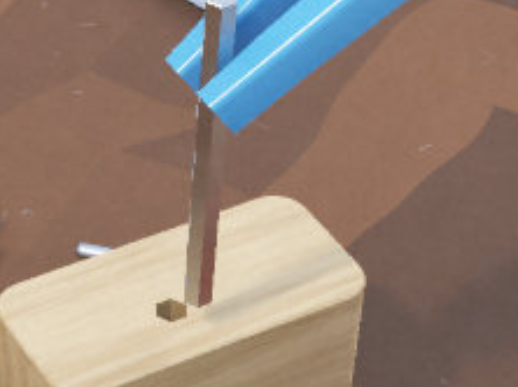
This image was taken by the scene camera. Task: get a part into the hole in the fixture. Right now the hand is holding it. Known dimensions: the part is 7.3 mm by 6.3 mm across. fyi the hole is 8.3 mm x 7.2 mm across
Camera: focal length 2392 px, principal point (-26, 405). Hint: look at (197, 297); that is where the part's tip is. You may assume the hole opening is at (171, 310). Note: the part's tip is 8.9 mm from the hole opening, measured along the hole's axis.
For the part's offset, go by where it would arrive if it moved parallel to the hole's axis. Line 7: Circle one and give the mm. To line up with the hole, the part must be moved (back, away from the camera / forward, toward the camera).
Back, away from the camera, 5 mm
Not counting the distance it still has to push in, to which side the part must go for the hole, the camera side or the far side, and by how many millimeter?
To the far side, 5 mm.
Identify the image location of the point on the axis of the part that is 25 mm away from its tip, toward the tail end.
(204, 215)
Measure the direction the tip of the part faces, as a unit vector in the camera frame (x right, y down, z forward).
[0.01, 0.70, 0.71]
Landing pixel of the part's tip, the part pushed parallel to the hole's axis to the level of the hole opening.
(195, 326)
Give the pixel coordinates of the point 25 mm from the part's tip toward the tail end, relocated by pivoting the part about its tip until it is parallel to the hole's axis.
(203, 215)
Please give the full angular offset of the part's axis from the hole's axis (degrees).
1°
